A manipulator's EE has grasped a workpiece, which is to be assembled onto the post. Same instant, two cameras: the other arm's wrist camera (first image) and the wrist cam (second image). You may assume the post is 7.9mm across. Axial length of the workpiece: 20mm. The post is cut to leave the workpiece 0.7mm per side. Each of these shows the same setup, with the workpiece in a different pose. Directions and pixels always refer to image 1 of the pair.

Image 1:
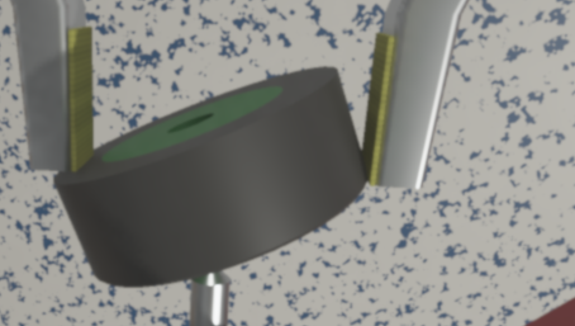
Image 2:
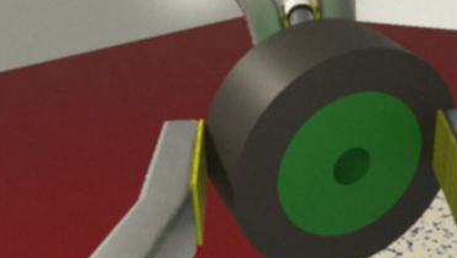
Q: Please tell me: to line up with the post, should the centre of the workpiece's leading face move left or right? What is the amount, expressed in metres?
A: Left, 0.0025 m
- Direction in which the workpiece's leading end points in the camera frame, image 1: [0.36, 0.88, 0.31]

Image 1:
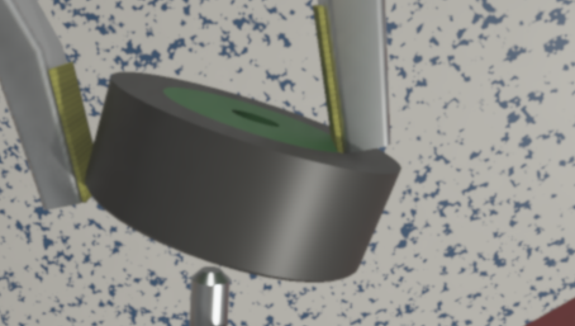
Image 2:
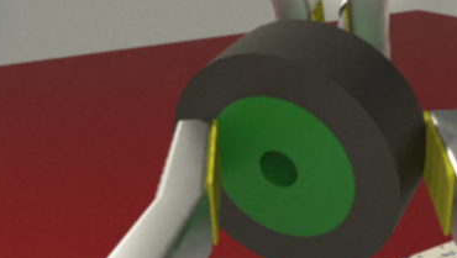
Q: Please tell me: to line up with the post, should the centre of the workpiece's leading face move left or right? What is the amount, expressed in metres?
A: Left, 0.0015 m
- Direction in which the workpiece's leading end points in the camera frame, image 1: [-0.27, 0.88, 0.38]

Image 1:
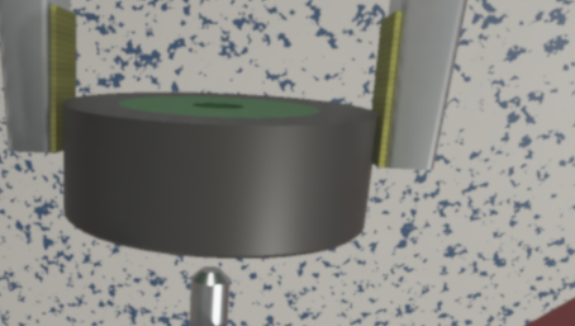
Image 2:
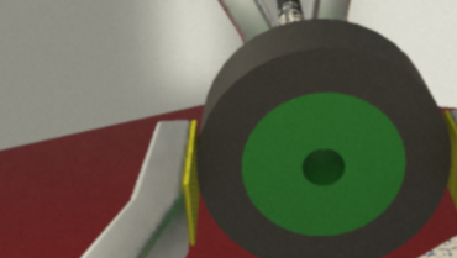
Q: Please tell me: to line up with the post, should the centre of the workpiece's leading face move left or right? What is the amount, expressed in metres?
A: Right, 0.0004 m
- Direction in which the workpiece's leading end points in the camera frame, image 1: [-0.03, 0.94, 0.34]

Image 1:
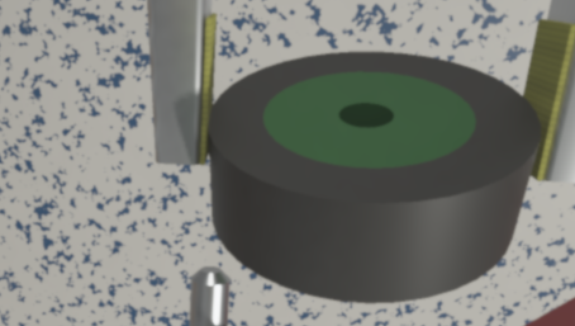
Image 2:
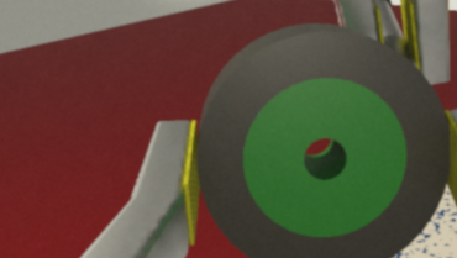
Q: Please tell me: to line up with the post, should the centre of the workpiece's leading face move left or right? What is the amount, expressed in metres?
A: Left, 0.0268 m
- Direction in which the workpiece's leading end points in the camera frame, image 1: [0.09, 0.77, 0.64]

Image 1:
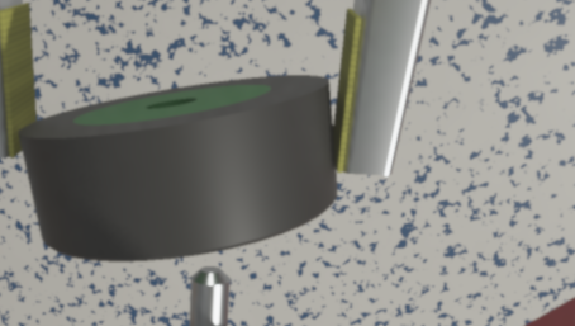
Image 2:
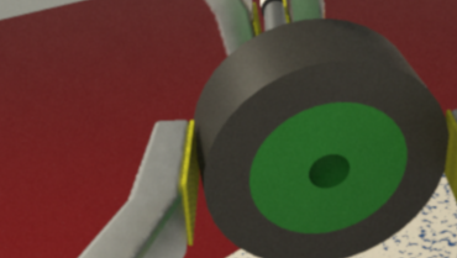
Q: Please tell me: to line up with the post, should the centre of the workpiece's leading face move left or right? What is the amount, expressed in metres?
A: Right, 0.0050 m
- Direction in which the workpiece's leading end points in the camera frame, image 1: [0.16, 0.93, 0.34]

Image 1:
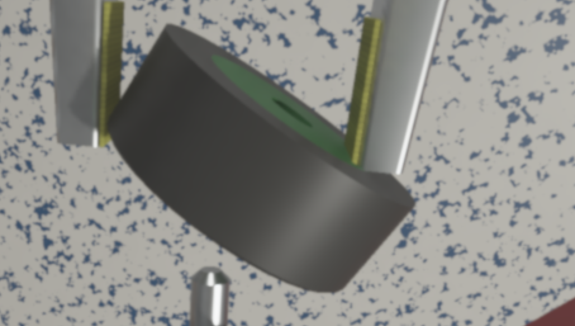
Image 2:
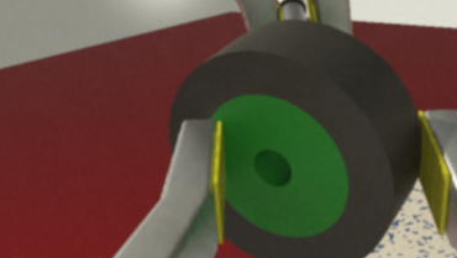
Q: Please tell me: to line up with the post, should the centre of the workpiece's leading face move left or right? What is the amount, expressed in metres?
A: Left, 0.0025 m
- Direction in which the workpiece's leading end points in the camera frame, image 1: [-0.54, 0.74, 0.40]
